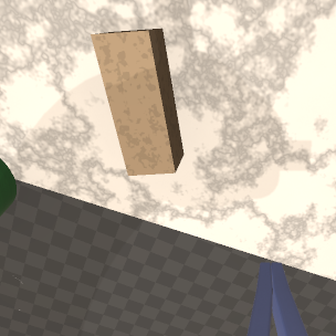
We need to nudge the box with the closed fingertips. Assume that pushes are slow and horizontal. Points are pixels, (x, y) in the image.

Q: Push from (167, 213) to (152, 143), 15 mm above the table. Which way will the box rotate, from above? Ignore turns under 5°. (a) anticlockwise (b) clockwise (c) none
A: c
